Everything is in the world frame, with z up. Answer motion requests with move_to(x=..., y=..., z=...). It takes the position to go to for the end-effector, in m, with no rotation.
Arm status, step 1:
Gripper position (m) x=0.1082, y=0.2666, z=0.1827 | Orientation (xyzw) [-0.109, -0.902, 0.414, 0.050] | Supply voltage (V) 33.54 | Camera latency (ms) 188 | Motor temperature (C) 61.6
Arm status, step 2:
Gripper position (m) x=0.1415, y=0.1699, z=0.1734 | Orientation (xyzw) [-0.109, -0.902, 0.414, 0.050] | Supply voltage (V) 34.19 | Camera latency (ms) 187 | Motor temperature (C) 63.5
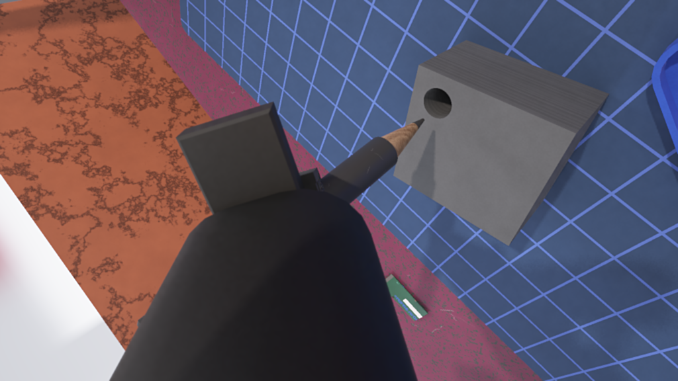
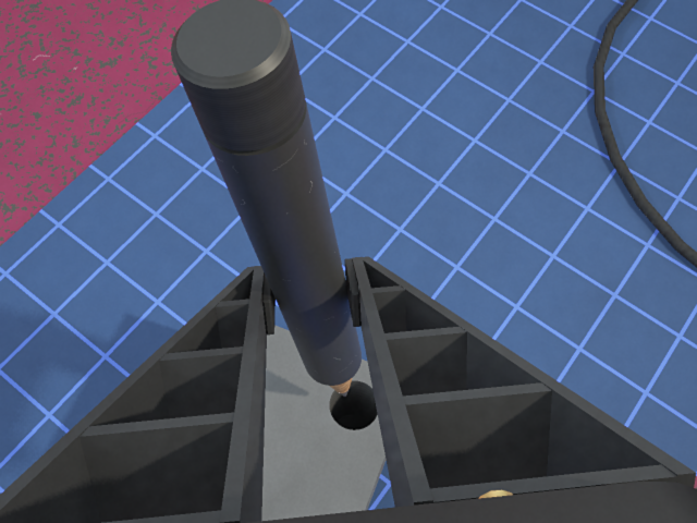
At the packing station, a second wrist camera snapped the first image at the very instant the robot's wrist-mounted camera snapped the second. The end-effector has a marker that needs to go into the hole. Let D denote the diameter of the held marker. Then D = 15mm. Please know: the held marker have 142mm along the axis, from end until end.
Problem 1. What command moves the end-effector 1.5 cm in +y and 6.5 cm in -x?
move_to(x=0.0765, y=0.1849, z=0.1734)
